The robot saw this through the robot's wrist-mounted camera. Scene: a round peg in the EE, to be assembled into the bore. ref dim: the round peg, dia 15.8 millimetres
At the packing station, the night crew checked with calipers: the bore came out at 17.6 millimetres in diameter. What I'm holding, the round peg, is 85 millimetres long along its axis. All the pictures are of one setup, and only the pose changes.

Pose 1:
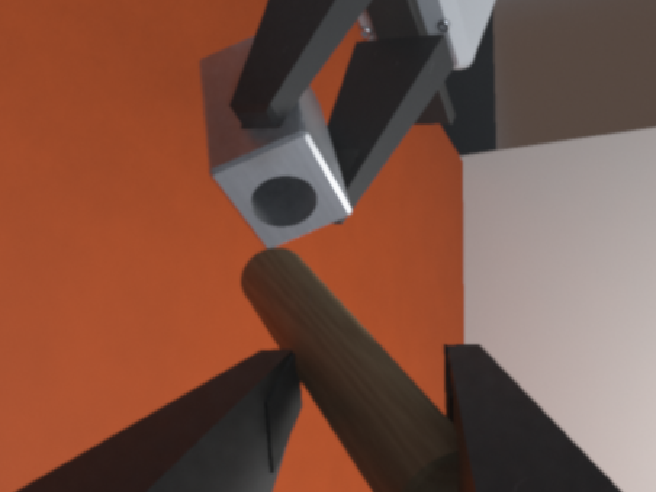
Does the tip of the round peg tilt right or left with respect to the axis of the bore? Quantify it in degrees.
13 degrees left
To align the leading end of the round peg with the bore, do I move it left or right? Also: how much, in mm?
6.0 mm right
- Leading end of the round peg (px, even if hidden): x=273, y=276
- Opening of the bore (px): x=284, y=202
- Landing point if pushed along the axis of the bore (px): x=261, y=204
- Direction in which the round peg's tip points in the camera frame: [-0.49, -0.39, 0.78]

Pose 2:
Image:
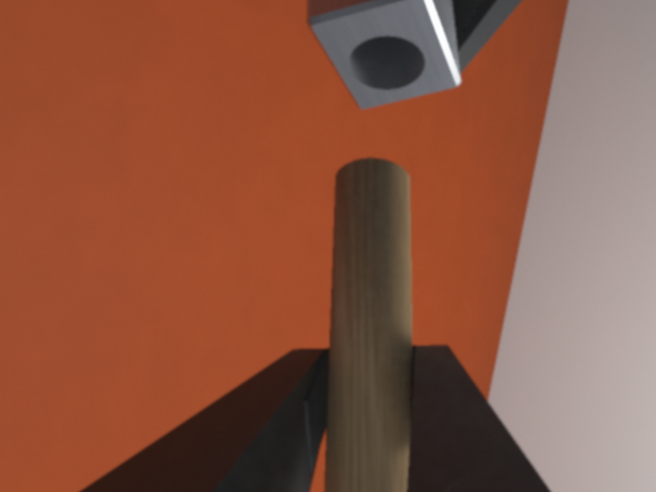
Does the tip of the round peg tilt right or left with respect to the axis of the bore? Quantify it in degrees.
3 degrees right
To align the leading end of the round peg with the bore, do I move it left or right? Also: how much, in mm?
4.5 mm right
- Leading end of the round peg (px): x=372, y=176
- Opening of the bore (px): x=387, y=64
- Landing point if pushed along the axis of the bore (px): x=367, y=65
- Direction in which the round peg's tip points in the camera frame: [-0.04, -0.92, 0.39]

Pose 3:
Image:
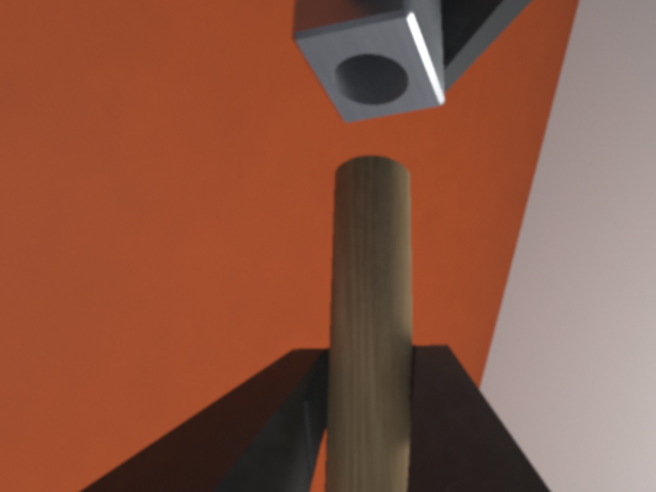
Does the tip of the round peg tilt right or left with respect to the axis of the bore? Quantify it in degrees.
0 degrees
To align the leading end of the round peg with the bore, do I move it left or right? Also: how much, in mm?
0.6 mm left
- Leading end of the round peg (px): x=372, y=173
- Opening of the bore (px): x=371, y=80
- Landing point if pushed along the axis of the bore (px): x=373, y=68
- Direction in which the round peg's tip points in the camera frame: [-0.03, -0.93, 0.36]

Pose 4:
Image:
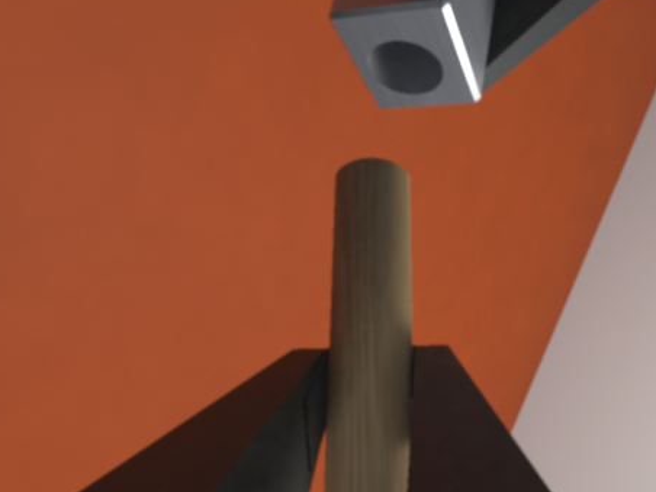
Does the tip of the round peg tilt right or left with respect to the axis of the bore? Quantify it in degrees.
10 degrees left
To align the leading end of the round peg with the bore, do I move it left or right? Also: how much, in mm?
2.2 mm right
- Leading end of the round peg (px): x=372, y=176
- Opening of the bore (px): x=405, y=69
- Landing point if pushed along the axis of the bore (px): x=396, y=67
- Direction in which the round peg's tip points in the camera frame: [-0.04, -0.92, 0.39]

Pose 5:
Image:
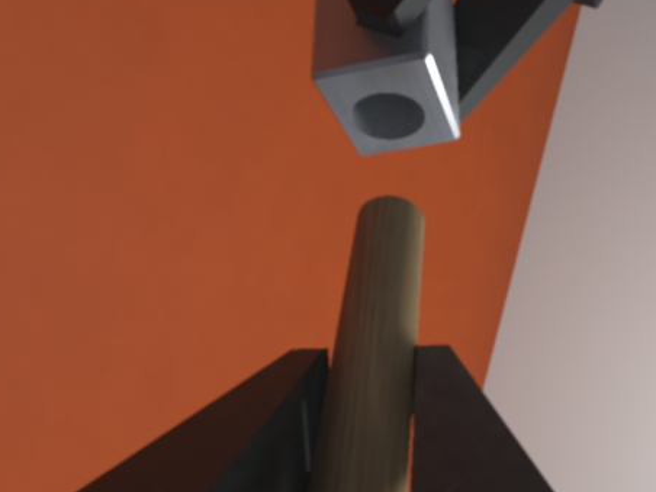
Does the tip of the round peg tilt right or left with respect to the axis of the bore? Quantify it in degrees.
5 degrees right
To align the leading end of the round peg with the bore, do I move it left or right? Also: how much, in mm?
0.7 mm left
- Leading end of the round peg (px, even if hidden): x=390, y=220
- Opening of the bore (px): x=388, y=117
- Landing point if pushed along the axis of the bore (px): x=390, y=140
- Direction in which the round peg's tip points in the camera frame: [0.02, -0.71, 0.71]

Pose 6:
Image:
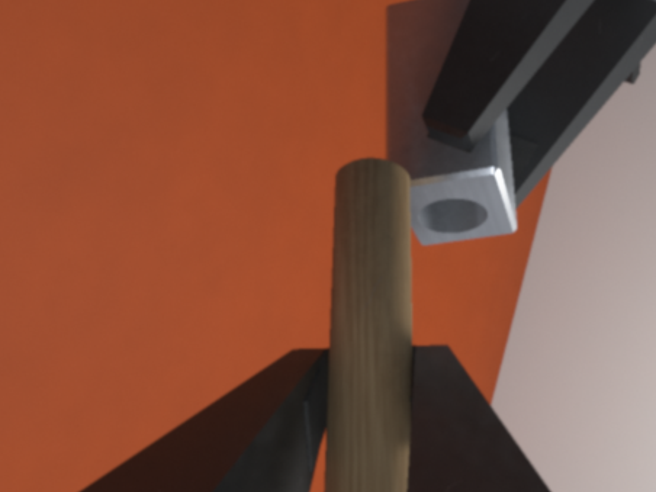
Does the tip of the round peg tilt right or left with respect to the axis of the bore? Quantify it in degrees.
0 degrees
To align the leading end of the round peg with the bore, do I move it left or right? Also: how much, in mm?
18.3 mm right
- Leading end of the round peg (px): x=372, y=176
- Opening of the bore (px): x=452, y=216
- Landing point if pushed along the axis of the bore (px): x=372, y=160
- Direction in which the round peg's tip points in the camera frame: [-0.04, -0.92, 0.39]

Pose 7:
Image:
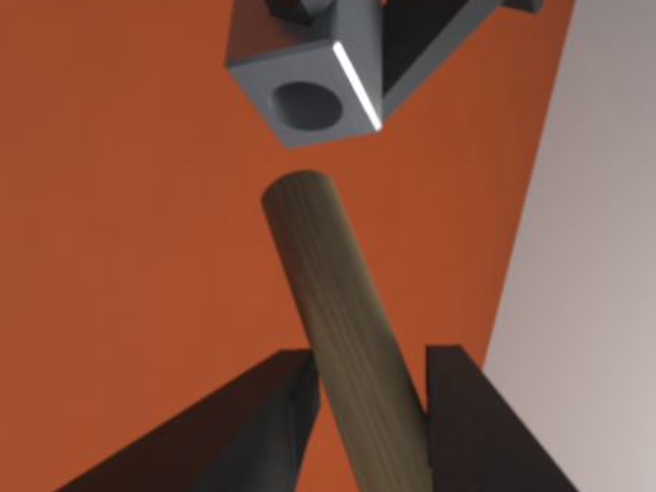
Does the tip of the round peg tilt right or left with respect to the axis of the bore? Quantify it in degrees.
20 degrees left
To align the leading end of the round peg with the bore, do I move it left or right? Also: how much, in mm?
0.7 mm right
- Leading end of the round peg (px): x=296, y=191
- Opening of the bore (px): x=306, y=107
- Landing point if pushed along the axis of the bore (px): x=304, y=89
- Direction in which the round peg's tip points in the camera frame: [-0.38, -0.84, 0.39]

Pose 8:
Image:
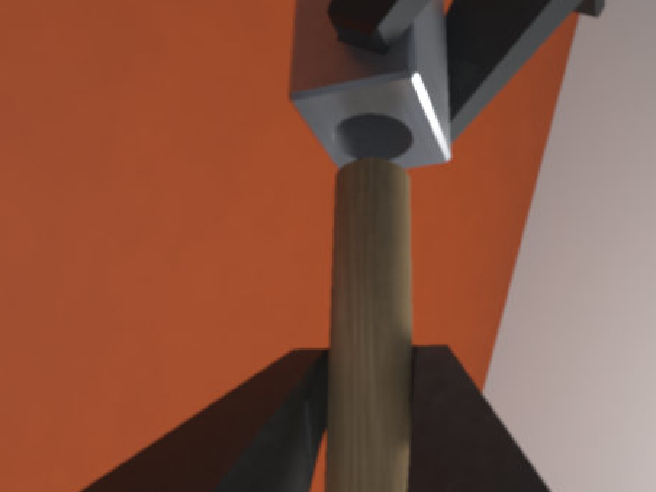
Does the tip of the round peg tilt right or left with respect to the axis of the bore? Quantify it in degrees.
0 degrees
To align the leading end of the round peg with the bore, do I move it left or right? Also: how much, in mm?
0.0 mm
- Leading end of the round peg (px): x=372, y=176
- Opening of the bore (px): x=373, y=138
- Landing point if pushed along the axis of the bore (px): x=373, y=138
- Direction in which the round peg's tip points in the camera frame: [-0.04, -0.92, 0.39]
